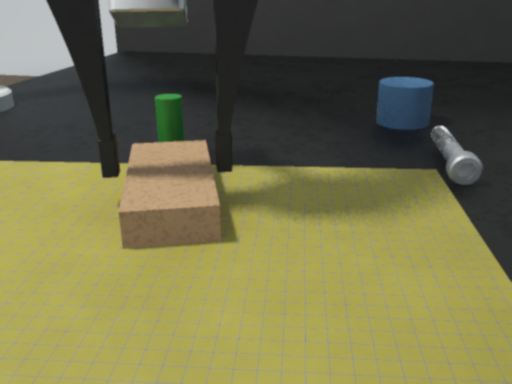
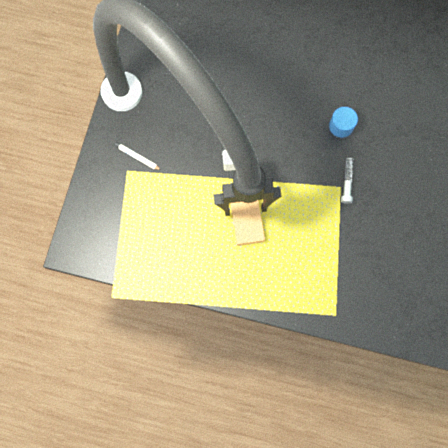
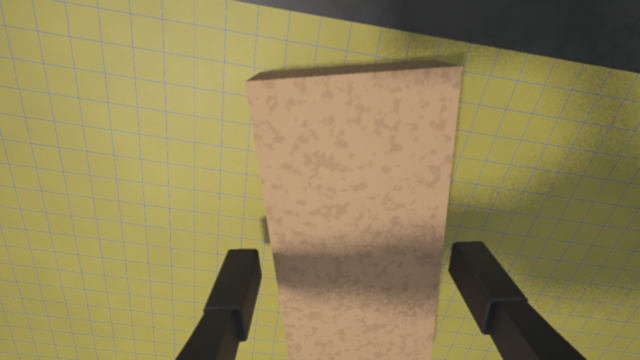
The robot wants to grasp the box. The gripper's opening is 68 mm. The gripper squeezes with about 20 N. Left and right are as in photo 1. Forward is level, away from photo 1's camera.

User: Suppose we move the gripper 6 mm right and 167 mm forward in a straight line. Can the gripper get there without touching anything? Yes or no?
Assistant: No
